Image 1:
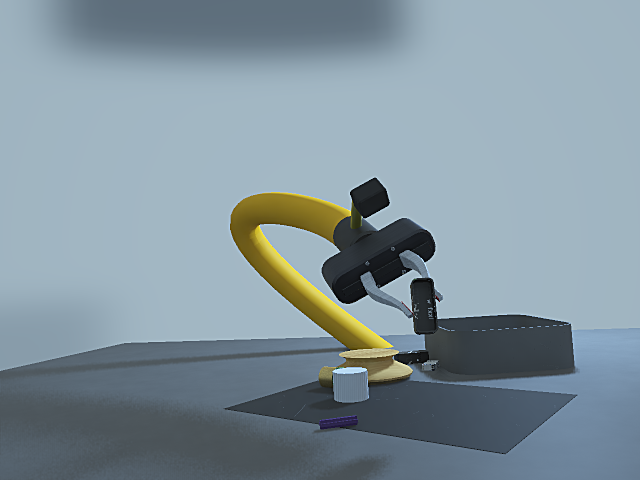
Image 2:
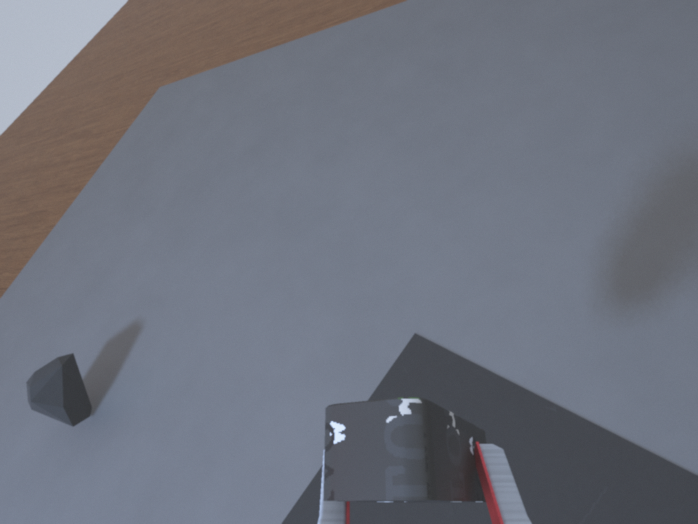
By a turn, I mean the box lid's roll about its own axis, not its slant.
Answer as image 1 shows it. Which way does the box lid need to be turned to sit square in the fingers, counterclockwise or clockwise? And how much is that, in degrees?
27° counterclockwise

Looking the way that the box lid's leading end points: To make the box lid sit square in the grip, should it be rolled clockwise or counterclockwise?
Clockwise
